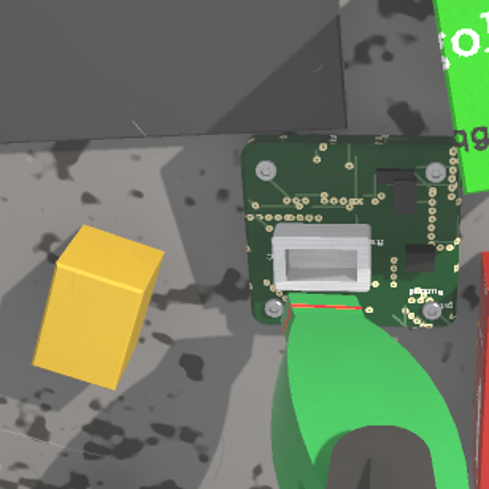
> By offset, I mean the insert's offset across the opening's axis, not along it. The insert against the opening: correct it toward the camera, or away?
toward the camera
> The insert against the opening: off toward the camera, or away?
away
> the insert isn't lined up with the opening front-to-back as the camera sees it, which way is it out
back, away from the camera
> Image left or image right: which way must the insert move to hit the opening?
Image left
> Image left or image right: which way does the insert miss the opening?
Image right
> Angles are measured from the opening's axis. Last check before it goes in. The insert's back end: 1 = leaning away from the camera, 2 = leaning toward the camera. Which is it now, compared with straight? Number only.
1
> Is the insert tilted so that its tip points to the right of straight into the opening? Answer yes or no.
no
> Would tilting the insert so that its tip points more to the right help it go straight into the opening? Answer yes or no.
yes
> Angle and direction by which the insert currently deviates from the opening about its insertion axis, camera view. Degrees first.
15.2° clockwise
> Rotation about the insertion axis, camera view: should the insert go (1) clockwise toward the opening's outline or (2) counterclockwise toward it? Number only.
2
